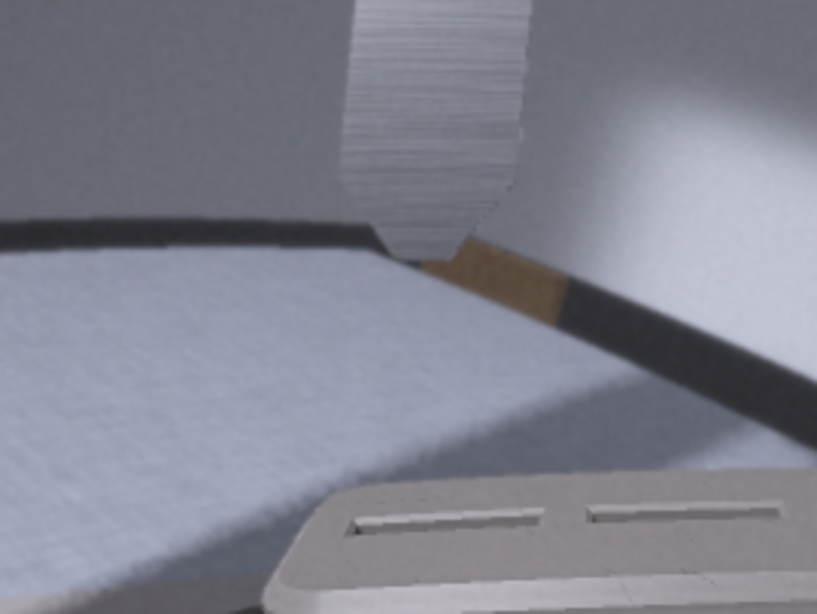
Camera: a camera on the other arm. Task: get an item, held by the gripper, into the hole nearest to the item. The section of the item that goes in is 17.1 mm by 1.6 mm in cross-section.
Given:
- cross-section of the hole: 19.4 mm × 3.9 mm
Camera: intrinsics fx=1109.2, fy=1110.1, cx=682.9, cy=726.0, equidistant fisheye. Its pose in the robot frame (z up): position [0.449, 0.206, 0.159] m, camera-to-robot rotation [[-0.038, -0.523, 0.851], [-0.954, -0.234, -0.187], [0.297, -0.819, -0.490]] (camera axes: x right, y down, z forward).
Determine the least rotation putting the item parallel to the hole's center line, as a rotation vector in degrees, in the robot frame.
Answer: [-5, -13, 4]
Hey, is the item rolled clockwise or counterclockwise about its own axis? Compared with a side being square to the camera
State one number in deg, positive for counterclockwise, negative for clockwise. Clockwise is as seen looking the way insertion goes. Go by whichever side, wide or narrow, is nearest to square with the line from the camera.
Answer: -8
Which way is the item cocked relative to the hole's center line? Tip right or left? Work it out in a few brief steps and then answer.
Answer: Tip at [421, 259]
20 mm back along its center line: [437, 61]
If it were straight, that would be at [410, 54]
The difference has a component of 28.0 px right
At about 10.66 px/mm, that's 28.0 / 10.66 = 2.6 mm
Its tail end leans asin(2.6 / 20) = 7° that way, so its tip points left
Answer: Left
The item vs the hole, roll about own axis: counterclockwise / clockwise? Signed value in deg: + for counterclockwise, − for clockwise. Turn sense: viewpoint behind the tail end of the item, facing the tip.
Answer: 1
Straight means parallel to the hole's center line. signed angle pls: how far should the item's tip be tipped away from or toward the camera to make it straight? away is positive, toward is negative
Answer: +12°
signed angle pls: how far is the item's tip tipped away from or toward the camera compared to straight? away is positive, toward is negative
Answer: -12°
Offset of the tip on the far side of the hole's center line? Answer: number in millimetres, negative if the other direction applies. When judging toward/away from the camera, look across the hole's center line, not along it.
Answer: 0.8
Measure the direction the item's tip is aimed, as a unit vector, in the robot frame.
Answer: [-0.23, -0.21, -0.95]
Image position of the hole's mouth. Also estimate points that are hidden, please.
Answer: [445, 521]
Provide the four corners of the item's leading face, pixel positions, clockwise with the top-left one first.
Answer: [393, 258], [447, 259], [448, 260], [395, 259]
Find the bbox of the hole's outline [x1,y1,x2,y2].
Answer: [349, 509, 539, 533]
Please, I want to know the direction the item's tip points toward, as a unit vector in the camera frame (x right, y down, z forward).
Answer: [-0.08, 0.95, 0.31]
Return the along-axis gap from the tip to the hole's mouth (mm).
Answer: 26.9 mm
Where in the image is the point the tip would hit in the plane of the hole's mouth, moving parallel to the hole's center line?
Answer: [442, 518]
